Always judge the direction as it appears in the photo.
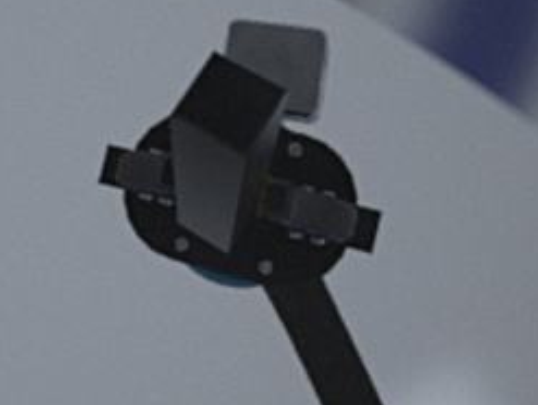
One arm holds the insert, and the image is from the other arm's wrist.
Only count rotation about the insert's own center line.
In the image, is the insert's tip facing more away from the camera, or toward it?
Toward

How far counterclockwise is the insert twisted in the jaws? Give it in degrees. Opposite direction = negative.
-17
